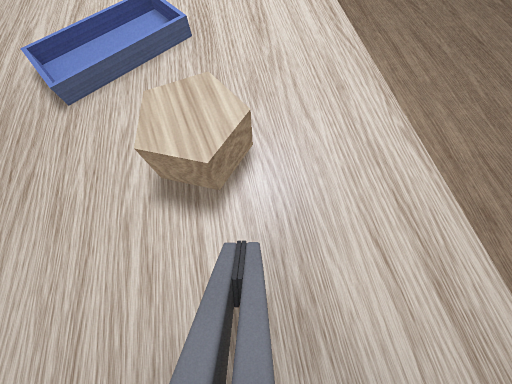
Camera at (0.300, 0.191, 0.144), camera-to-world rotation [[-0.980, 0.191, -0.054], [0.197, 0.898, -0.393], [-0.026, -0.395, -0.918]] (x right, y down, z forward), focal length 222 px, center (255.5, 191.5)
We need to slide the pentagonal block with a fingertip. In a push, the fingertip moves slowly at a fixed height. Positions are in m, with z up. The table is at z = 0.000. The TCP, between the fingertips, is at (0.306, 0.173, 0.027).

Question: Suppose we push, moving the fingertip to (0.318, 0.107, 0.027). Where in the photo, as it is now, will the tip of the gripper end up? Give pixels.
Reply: (205, 152)

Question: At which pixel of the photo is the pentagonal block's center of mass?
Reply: (197, 133)

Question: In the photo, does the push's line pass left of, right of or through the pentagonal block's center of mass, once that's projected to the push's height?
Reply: Through it

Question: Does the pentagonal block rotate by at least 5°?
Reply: No.

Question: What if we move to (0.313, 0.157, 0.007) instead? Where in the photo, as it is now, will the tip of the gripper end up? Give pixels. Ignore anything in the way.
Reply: (230, 234)

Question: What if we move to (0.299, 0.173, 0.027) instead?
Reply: (257, 250)
